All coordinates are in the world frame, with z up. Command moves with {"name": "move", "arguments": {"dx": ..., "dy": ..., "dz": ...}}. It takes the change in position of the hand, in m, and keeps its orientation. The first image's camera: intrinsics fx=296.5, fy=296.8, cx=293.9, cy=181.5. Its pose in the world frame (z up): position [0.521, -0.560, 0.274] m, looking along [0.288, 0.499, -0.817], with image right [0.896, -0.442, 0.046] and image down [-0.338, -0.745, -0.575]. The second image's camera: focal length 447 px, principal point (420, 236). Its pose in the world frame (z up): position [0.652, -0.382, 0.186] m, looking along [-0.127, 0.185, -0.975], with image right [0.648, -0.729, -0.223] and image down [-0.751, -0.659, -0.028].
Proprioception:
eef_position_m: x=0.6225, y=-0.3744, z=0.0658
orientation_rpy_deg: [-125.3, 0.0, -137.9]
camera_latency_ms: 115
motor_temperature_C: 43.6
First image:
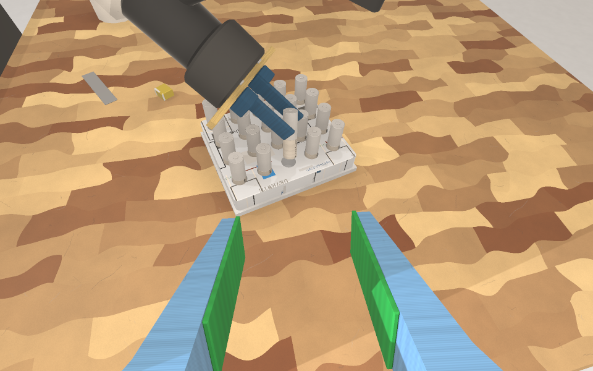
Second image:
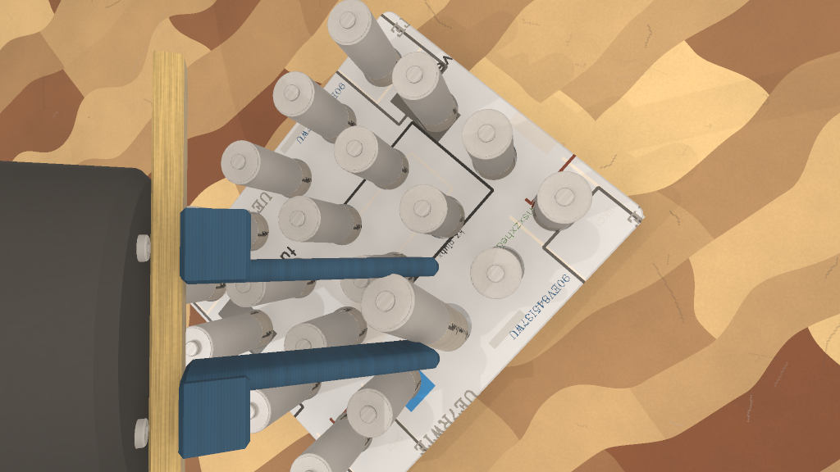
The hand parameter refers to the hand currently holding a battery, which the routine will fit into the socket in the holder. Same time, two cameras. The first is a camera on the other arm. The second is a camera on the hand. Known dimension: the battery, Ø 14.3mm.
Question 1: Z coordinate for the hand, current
0.0658 m
